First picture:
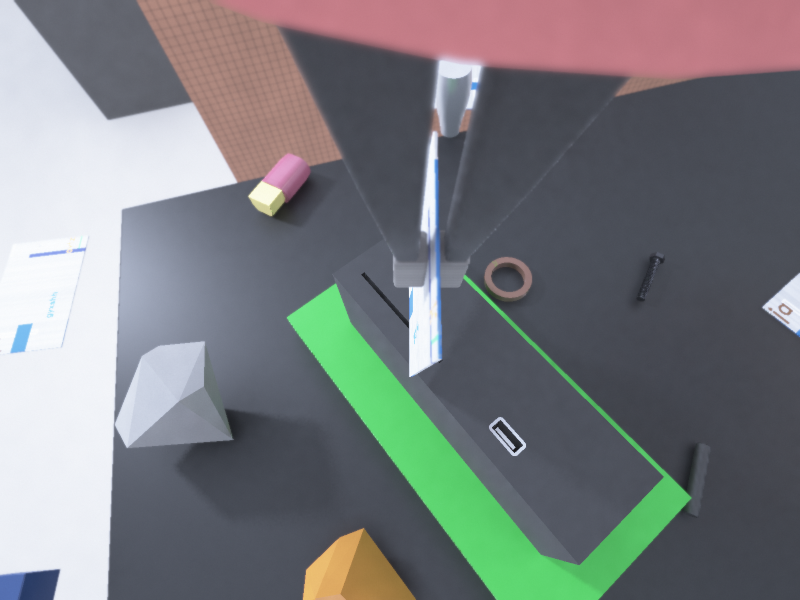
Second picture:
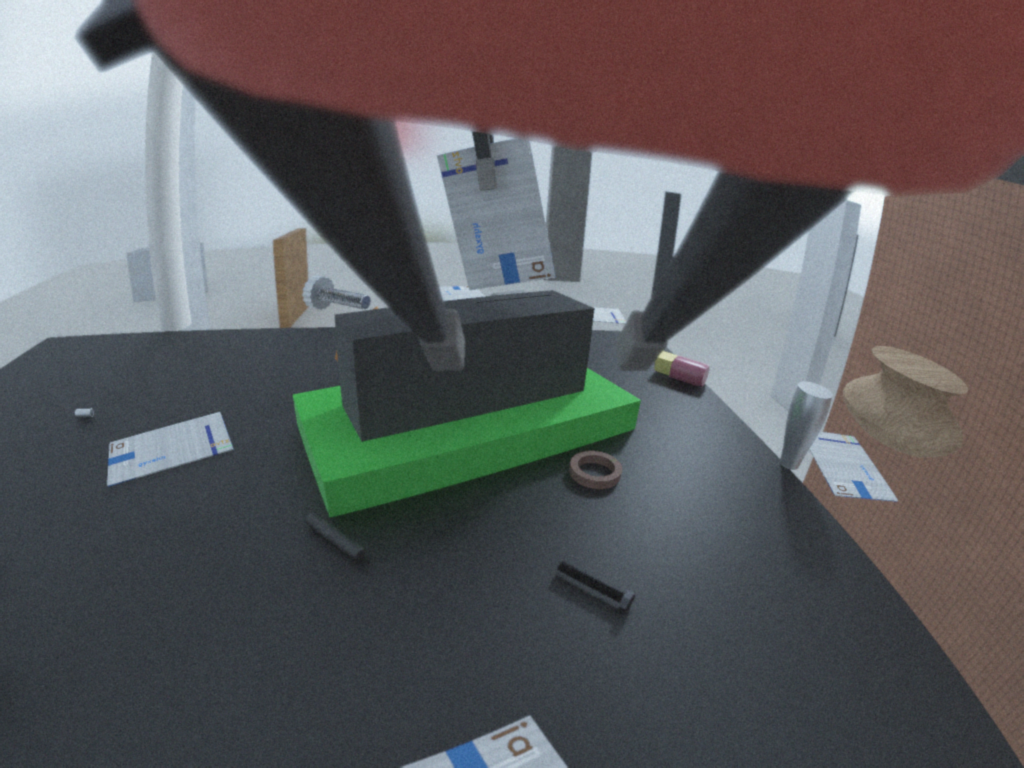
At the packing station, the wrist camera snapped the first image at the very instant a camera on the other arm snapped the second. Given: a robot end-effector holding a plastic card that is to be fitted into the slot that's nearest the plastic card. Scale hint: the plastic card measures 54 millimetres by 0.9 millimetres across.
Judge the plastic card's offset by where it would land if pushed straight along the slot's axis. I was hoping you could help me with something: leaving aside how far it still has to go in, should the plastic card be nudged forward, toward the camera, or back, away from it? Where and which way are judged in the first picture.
back
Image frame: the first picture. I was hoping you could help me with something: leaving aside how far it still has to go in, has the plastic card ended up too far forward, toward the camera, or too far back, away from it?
forward
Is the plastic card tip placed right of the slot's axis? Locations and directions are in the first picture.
yes
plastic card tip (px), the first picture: [410, 310]
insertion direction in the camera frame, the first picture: [0.05, 0.45, 0.89]
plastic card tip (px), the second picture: [511, 283]
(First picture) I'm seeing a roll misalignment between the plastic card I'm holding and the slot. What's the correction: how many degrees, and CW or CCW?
38° CCW
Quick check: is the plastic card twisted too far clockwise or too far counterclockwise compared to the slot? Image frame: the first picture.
clockwise
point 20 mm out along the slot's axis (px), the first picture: [397, 294]
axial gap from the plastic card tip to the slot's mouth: 10.3 mm
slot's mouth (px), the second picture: [516, 298]
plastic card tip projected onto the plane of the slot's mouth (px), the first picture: [411, 320]
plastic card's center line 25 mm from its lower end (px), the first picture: [415, 297]
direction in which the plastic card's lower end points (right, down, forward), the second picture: [0.20, 0.86, 0.48]
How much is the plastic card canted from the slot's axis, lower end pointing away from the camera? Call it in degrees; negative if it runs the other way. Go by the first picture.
15
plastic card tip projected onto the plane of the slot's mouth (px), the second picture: [510, 300]
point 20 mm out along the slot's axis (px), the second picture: [518, 267]
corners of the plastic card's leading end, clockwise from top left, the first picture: [408, 251], [411, 251], [411, 373], [409, 373]
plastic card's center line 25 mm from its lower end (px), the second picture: [503, 244]
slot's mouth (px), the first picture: [399, 315]
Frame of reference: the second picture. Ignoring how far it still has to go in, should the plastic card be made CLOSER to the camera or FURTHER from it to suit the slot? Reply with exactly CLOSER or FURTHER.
FURTHER
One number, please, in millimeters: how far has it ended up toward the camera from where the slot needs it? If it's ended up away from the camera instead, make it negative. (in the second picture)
+4.6 mm
